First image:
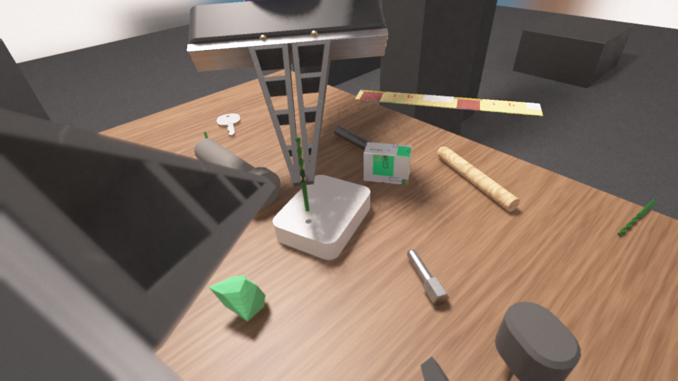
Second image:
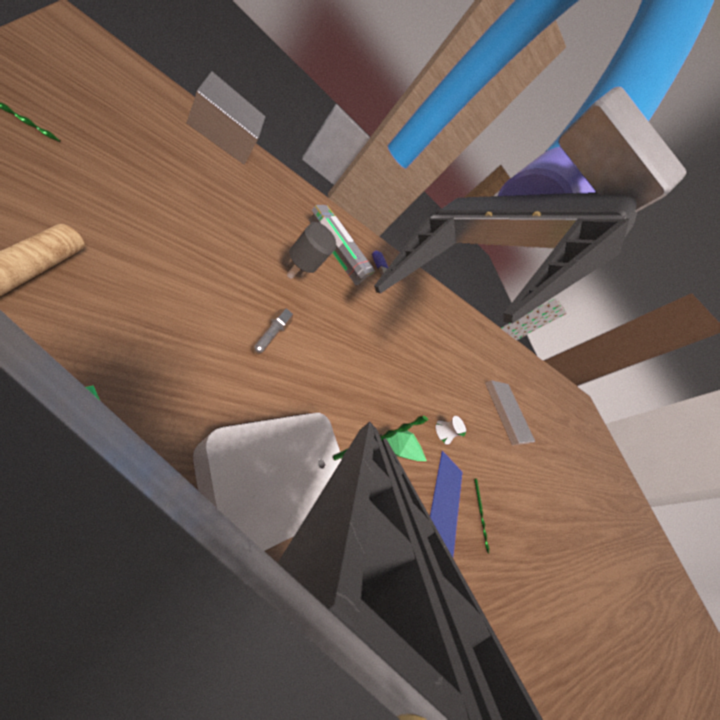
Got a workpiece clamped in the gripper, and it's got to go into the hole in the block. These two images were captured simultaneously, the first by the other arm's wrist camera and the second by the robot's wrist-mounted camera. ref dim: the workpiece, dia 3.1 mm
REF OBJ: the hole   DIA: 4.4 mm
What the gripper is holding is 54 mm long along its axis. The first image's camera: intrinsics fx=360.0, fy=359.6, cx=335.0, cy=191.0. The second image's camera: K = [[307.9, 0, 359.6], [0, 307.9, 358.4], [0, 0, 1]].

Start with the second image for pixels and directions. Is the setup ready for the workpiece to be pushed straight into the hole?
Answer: Yes. It's lined up and straight, so guide it straight in.
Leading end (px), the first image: [307, 210]
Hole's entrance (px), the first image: [308, 221]
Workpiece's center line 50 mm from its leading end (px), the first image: [298, 143]
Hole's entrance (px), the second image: [321, 464]
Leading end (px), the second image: [334, 457]
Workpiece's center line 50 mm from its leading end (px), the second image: [417, 421]
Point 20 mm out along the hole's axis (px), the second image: [348, 452]
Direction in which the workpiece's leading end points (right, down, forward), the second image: [-0.66, 0.46, 0.60]
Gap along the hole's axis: 10 mm
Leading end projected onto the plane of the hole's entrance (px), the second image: [321, 463]
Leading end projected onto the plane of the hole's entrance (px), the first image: [308, 221]

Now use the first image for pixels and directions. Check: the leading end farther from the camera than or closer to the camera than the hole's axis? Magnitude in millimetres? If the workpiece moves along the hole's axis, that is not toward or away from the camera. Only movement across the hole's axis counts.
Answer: 0 mm
